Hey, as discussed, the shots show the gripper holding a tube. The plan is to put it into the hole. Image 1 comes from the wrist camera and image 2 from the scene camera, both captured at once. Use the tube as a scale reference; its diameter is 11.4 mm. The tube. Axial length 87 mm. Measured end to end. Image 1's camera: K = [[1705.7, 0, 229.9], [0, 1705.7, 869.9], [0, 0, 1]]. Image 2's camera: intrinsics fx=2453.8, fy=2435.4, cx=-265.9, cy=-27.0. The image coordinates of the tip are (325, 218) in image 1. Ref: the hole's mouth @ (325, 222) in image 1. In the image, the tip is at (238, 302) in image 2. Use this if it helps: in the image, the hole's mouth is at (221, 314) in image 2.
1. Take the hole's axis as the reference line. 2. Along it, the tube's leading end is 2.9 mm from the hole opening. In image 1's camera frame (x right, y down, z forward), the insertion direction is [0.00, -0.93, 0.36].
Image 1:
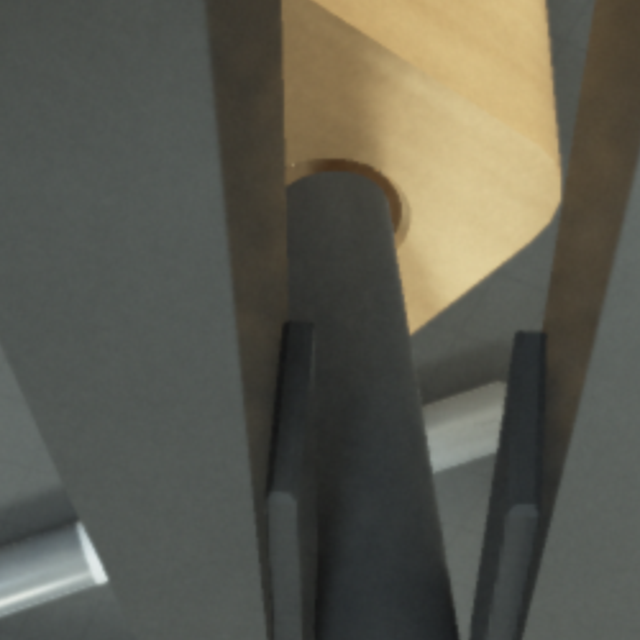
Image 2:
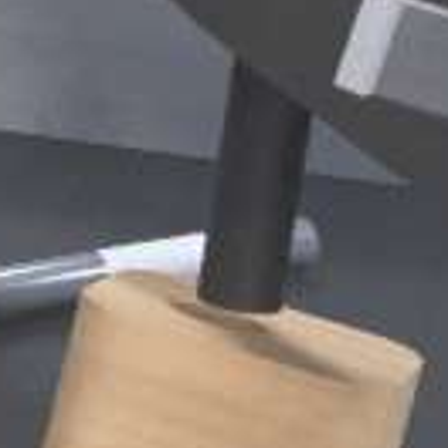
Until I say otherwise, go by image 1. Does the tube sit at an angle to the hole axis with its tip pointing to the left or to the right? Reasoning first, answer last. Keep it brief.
Tip at (325, 218)
30 mm back along its center line: (367, 505)
If it were straight, that would be at (333, 507)
The difference has a component of 34.6 px to the right
At about 12.15 px/mm, that's 34.6 / 12.15 = 2.8 mm
Its rear end leans asin(2.8 / 30) = 5° that way, so its tip points to the left
Final answer: Left

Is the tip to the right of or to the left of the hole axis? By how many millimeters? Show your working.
Tip at (325, 218), hole at (325, 222)
Gap along the axis ≈ 2.9 mm
Pushed straight in, it lands at (325, 193)
Its miss has a component of 0.9 px to the right
Scale that way ≈ 11.07 px/mm
Offset = 0.9 / 11.07 = 0.1 mm
Final answer: Right, 0.1 mm

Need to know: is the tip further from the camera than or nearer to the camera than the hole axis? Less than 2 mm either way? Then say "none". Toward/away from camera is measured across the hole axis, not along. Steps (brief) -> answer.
Image 1: tip at (325, 218), hole at (325, 222)
Image 2: tip at (238, 302), hole at (221, 314)
Let g be the gap along the axis, d the offset away from image 1's camera, and s the offset to the right in image 1
s ≈ 0.1 mm
In image 1 it looks -0.3 mm out along the axis: 0.74 g + 0.67 d = -0.3
In image 2 it looks 2.2 mm out along the axis: 0.98 g + 0.18 d - 0.1 s = 2.2
Solving: g = 2.9 mm, d = -3.7 mm
Final answer: Nearer
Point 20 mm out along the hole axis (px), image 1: (329, 404)
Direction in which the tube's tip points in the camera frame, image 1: [-0.09, -0.93, 0.36]
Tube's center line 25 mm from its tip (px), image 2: (267, 122)
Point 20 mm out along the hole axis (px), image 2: (257, 174)
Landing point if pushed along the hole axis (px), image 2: (233, 322)

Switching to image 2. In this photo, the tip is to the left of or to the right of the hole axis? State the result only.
Right

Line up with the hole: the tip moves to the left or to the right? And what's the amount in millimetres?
Left, 1.8 mm

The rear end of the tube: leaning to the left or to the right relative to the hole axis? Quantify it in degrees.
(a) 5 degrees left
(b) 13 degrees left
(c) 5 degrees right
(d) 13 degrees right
a

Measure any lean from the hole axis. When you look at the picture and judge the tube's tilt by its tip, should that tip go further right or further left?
The tip should go further left.
